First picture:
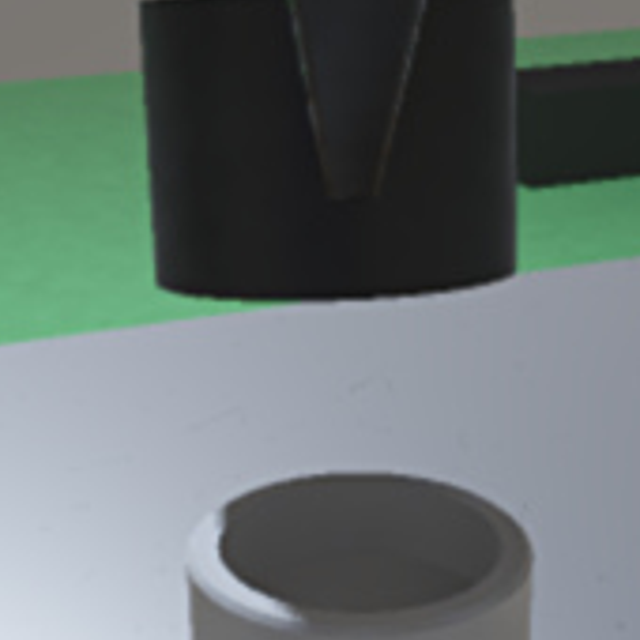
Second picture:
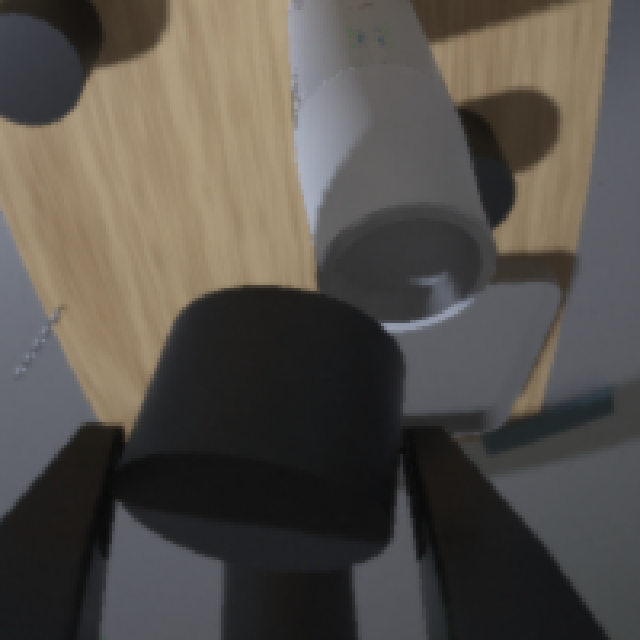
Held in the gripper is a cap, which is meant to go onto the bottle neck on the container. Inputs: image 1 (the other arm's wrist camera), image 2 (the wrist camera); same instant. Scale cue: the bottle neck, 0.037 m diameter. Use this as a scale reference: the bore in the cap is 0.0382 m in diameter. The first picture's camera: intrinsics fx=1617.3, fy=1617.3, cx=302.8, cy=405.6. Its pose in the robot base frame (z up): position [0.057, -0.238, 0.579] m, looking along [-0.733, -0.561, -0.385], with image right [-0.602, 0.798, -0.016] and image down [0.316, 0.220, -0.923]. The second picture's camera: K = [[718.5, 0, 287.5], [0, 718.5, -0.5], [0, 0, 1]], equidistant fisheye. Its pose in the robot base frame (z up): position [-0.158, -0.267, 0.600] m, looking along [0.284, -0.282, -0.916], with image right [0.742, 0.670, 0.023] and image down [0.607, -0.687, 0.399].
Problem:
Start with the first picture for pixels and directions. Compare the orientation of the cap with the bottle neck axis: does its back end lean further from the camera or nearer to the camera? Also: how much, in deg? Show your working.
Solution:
Leading end at [335, 276]
10 mm back along its center line: [332, 189]
If it were straight, that would be at [334, 192]
The difference has a component of 4.2 px further from the camera
At about 2.3 px/mm, that's 4.2 / 2.3 = 1.8 mm
Its back end leans asin(1.8 / 10) = 10° that way, so its leading end points nearer to the camera
=> 10° further
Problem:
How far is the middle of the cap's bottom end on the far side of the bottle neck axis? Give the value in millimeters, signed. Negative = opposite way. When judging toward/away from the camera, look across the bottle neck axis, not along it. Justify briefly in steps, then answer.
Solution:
The first picture: leading end at [335, 276], bottle neck at [359, 541]
The second picture: leading end at [285, 363], bottle neck at [408, 274]
Let g be the gap along the axis, d the offset away from the first picture's camera, and s the offset to the right in the first picture
s ≈ -2.4 mm
In the first picture it looks 30.6 mm out along the axis: 0.89 g + 0.46 d = 30.6
In the second picture it looks -24.0 mm across the axis (right is positive): -0.94 d + 0.35 s = -24.0
Solving: g = 21.6 mm, d = 24.6 mm
=> +24.6
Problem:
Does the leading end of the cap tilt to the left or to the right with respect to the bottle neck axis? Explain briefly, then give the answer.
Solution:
Leading end at [335, 276]
10 mm back along its center line: [332, 189]
If it were straight, that would be at [334, 192]
The difference has a component of 2.5 px to the left
At about 8.79 px/mm, that's 2.5 / 8.79 = 0.3 mm
Its back end leans asin(0.3 / 10) = 2° that way, so its leading end points to the right
=> Right
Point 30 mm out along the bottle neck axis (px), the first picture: [358, 273]
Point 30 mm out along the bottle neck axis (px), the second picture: [434, 394]
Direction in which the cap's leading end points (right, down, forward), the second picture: [0.16, -0.40, 0.90]
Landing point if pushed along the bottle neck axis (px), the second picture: [283, 278]
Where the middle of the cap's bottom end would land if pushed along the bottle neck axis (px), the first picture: [337, 447]
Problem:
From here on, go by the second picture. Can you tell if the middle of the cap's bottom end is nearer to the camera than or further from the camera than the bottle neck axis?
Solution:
Nearer
